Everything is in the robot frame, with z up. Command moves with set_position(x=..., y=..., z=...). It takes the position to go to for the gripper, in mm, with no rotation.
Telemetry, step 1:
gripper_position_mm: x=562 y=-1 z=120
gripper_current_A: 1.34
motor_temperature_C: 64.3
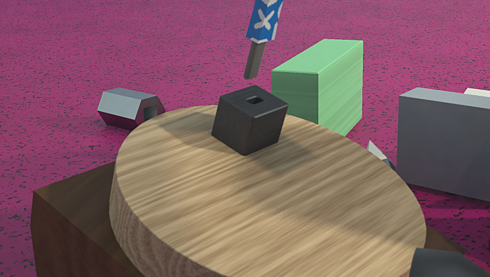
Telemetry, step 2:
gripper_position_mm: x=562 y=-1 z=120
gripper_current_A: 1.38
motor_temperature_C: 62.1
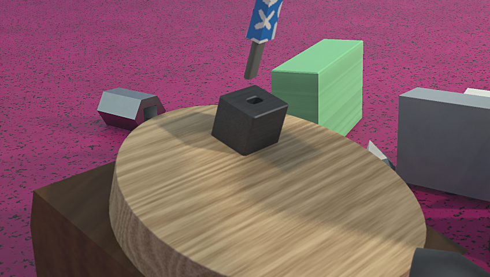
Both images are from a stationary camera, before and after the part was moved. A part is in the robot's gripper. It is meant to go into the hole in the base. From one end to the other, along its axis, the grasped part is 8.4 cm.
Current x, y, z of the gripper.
x=562 y=-1 z=120
